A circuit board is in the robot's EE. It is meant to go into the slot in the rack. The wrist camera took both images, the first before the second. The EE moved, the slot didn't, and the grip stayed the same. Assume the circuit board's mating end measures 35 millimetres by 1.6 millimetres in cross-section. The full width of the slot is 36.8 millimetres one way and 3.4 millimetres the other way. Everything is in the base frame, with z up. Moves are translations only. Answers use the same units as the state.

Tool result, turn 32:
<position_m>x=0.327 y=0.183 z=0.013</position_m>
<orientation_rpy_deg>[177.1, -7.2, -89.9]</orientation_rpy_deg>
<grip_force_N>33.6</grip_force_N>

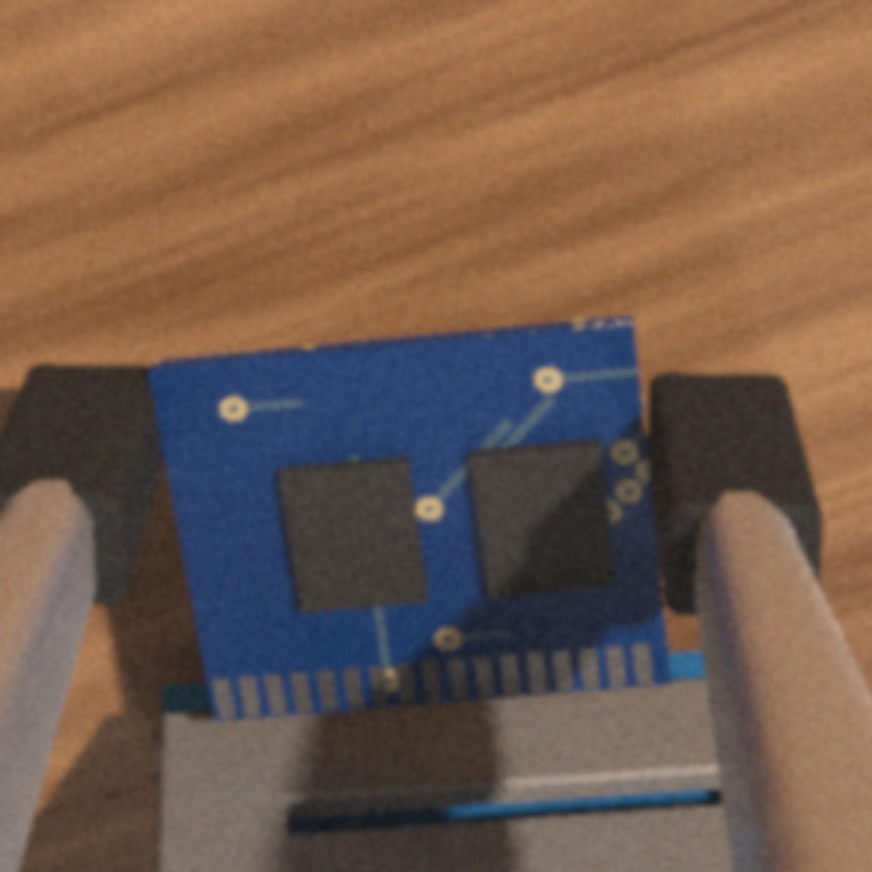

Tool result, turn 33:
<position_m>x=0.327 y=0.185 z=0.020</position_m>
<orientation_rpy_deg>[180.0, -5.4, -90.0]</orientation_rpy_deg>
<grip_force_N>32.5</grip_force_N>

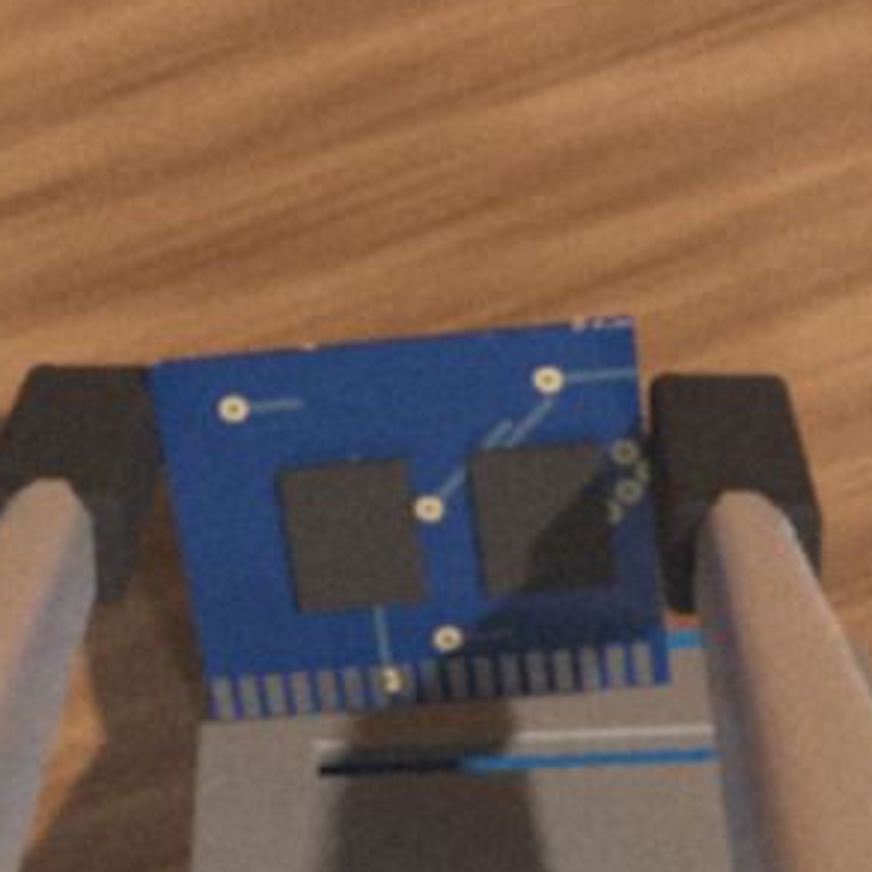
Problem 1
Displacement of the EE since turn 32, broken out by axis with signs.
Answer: x=0.000 y=0.002 z=0.007
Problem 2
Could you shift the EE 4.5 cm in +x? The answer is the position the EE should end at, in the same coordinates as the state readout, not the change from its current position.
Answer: x=0.372 y=0.185 z=0.020
